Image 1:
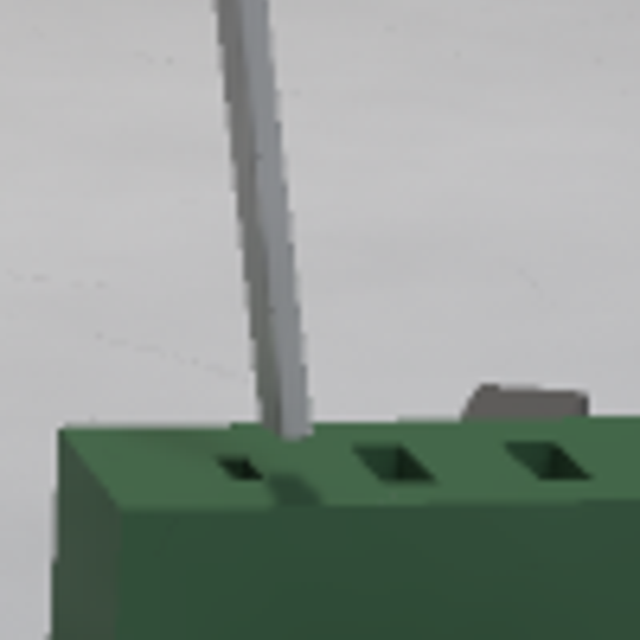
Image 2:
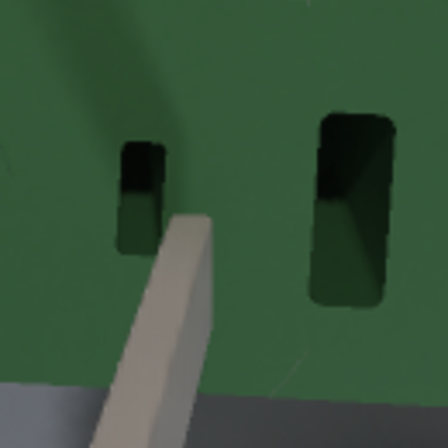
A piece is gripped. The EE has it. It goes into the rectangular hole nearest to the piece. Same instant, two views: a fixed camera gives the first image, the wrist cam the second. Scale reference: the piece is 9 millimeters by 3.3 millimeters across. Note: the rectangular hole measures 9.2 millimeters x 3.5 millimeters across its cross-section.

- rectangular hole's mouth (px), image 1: (239, 467)
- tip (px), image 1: (286, 430)
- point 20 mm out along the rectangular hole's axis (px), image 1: (249, 281)
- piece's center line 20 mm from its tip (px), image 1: (266, 242)
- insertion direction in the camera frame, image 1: [-0.01, 0.93, 0.36]
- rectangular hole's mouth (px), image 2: (141, 198)
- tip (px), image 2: (190, 273)
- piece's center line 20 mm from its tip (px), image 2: (164, 364)
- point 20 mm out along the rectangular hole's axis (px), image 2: (150, 298)
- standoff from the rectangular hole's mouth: 4.9 mm
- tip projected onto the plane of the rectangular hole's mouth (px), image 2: (187, 249)
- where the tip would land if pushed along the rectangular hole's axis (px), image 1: (283, 476)

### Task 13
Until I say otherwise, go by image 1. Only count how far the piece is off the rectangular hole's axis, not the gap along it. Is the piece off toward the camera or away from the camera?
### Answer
toward the camera

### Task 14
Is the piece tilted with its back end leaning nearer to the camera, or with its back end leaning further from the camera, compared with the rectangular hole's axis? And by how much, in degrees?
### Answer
further, 1°

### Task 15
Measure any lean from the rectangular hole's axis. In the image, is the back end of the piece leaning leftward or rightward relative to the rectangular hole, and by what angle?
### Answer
Leftward, 9°

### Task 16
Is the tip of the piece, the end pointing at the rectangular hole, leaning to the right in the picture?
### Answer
Yes

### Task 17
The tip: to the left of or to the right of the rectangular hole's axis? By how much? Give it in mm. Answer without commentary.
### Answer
right, 4.7 mm

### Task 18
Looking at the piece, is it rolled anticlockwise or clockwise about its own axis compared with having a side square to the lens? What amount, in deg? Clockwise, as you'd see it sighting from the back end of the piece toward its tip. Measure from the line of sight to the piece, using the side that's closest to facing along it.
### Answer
Hard to tell from this view: somewhere between 11° clockwise and 24° anticlockwise. A closer look or another angle would help.

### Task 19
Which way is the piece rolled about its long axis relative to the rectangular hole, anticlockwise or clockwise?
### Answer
anticlockwise
